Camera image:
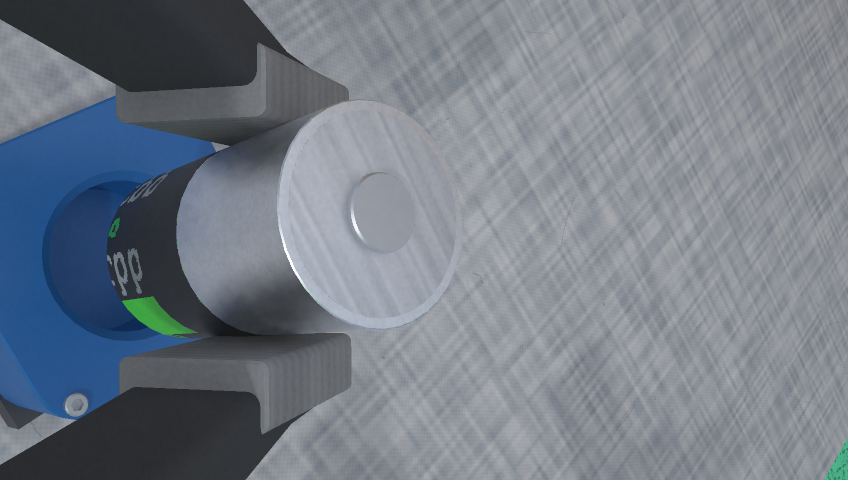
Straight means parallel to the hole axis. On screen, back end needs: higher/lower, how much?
Lower, 3°
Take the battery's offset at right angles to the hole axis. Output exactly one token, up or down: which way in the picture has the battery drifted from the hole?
down
